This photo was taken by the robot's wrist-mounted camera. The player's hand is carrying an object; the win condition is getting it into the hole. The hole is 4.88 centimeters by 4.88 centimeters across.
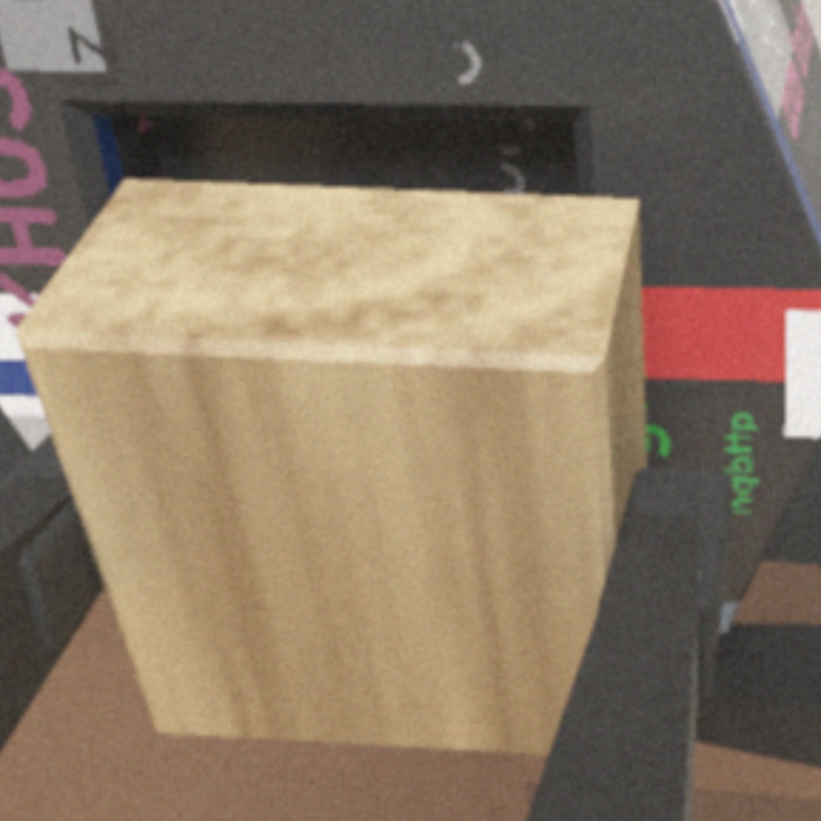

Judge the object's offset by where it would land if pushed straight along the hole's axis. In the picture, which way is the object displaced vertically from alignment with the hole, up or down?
Down
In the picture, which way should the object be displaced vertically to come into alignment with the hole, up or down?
Up
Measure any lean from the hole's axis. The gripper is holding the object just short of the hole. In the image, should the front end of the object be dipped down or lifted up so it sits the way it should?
down
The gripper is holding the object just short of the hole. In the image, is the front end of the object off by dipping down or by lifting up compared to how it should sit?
up
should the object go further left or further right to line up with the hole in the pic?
further left
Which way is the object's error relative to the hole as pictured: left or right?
Right
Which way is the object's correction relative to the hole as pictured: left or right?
Left
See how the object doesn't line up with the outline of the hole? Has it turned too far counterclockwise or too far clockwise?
clockwise
